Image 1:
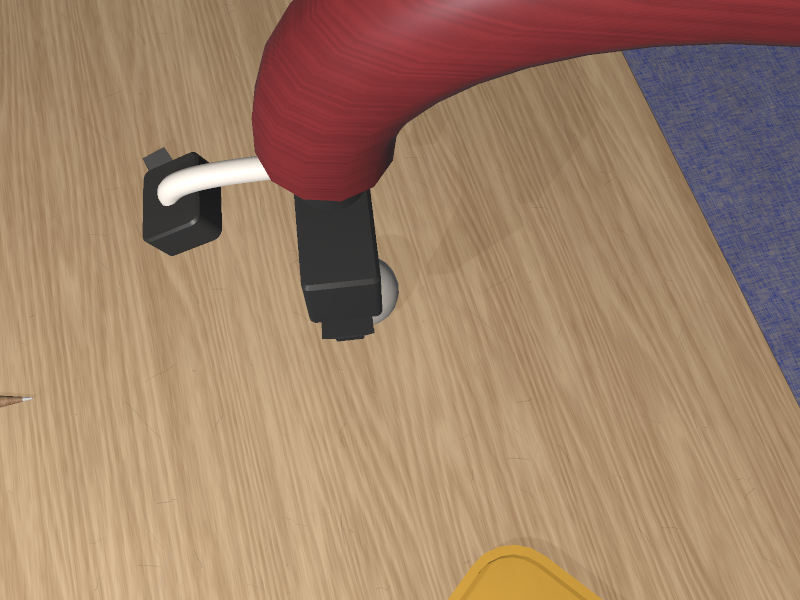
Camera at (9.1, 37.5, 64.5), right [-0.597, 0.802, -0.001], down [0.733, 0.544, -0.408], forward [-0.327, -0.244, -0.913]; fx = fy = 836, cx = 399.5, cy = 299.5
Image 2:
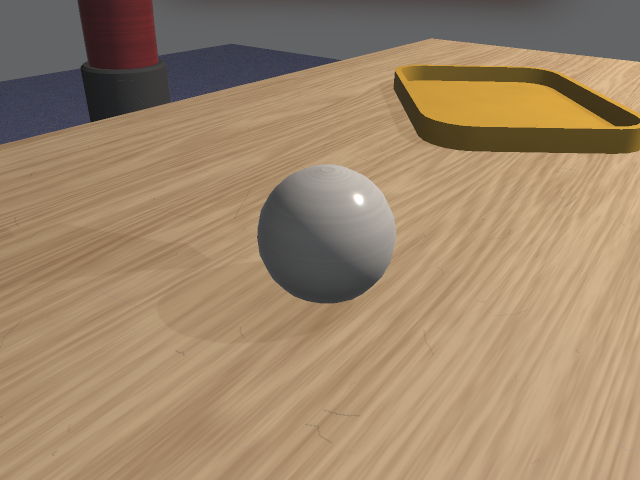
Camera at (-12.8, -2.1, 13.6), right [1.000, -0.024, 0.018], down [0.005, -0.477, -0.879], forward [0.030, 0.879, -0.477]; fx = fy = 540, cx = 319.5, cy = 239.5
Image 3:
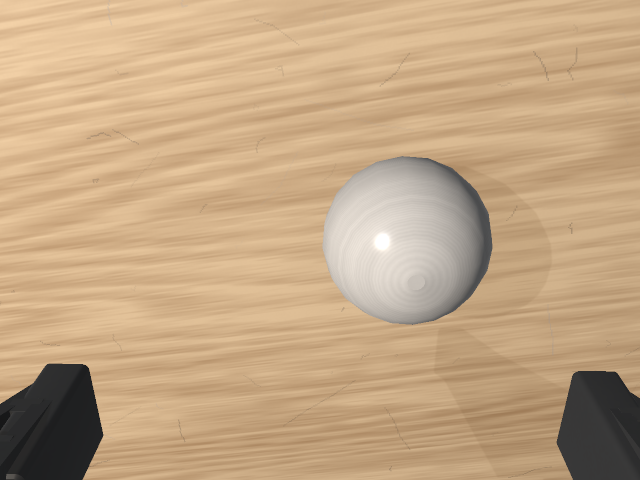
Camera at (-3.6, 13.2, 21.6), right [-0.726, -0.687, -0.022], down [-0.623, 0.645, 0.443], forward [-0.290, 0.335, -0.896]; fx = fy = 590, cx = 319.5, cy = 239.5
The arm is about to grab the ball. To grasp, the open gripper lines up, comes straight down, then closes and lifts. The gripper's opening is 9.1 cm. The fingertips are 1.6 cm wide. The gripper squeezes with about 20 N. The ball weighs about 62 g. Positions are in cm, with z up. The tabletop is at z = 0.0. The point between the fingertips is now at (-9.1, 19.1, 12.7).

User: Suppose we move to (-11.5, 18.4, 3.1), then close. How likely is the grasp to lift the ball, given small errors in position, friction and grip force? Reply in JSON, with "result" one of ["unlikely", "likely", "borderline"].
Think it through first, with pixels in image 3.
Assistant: Open fingertips: (264, 239) and (525, 242)
Their height above the table: 3.1 cm
Way in: clear.
The fingers overlap it by 2.7 cm from their tips.
Width at the pads: 5.7 cm
Once gripped, the pads press on it about 10° from head-on.
Weight: about 62 g
Center of mass: (405, 240), 0.1 cm horizontally from the middle of where it's gripped
The pads can hold that.
Answer: {"result": "likely"}

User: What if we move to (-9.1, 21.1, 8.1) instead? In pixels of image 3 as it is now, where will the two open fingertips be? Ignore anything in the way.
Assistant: (115, 329) and (445, 333)

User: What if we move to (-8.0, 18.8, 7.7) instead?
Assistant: (135, 246) and (479, 249)

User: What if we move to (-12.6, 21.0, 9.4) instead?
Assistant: (206, 428) and (539, 434)

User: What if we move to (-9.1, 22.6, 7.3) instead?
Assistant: (95, 344) and (400, 348)

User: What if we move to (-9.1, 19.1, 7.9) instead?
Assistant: (161, 279) and (500, 283)
